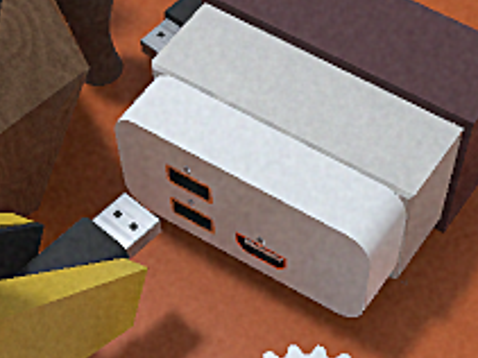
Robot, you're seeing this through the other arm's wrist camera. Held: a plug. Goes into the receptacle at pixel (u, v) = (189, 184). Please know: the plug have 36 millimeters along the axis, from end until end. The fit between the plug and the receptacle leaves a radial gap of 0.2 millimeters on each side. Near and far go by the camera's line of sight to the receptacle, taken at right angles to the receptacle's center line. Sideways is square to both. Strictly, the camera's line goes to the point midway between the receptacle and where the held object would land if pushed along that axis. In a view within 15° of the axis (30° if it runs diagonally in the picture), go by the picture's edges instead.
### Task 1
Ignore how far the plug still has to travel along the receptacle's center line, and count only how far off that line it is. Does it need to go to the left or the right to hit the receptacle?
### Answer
right
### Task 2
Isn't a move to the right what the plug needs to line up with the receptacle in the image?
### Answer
Yes
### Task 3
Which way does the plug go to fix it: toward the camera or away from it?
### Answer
Away from the camera, 7.3 mm.
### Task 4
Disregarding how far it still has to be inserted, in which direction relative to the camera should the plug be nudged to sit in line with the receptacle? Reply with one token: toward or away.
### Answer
away
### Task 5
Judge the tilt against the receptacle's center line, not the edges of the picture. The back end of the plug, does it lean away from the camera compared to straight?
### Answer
Yes
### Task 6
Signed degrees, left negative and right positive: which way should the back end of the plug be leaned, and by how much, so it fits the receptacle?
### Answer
+7.9°
